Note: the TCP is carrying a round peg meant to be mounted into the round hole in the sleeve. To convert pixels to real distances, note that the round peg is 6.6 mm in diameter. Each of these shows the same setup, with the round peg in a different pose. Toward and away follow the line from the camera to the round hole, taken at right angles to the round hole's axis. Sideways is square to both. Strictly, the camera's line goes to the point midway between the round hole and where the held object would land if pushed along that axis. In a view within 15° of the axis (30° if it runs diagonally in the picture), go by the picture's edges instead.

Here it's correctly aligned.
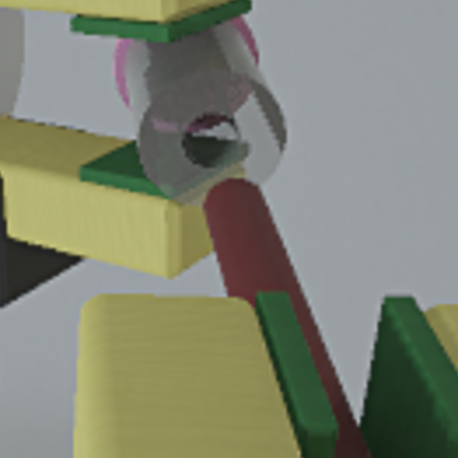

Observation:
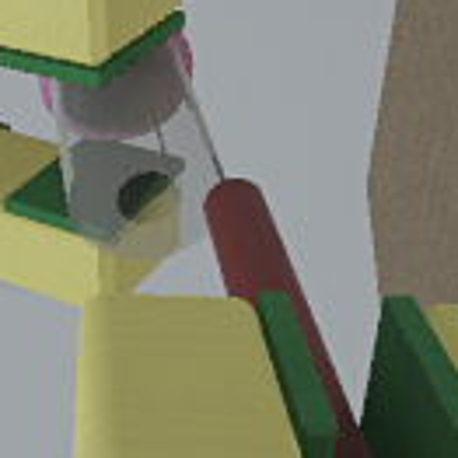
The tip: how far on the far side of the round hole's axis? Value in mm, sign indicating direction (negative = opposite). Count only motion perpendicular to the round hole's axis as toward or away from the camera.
-0.8
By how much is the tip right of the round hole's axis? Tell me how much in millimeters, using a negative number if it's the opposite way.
8.8
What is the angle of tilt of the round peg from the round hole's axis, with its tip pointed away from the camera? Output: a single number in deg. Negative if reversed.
11
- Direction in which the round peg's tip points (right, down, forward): [0.02, -0.43, 0.90]

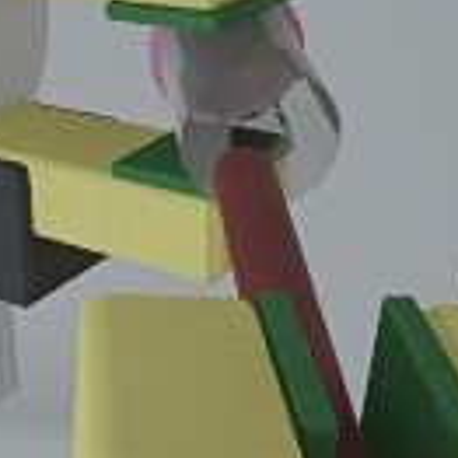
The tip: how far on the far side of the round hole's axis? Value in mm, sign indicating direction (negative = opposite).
-1.4
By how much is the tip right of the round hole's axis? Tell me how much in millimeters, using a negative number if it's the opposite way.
-2.9
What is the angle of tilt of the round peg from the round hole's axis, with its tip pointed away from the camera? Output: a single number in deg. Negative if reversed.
-3
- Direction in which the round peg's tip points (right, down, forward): [0.03, -0.51, 0.86]
